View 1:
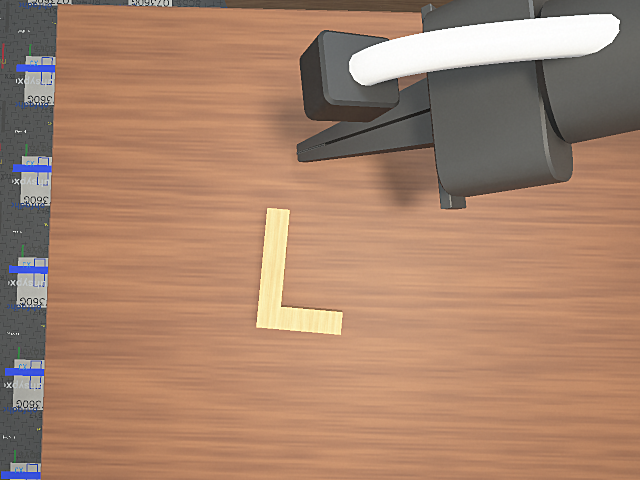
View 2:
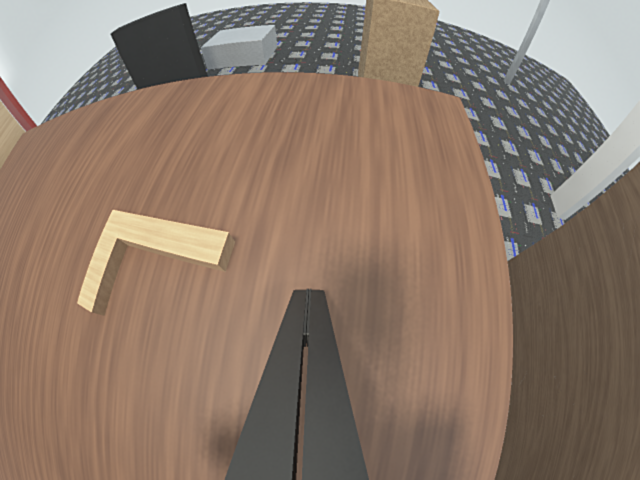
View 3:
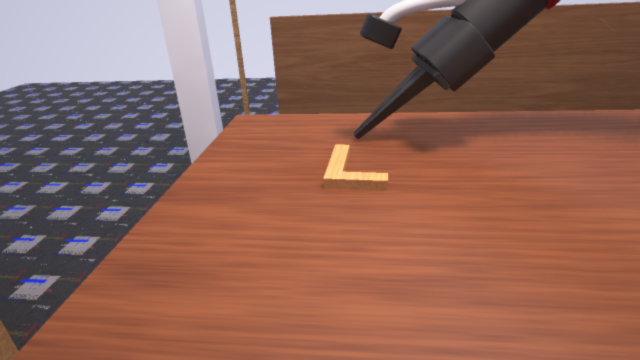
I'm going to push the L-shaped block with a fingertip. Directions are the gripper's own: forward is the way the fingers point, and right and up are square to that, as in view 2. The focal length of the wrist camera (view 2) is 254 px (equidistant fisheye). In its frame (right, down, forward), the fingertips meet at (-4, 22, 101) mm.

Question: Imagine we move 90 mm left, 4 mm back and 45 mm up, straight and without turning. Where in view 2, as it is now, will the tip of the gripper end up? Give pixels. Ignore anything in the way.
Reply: (100, 198)

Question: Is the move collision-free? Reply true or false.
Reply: true
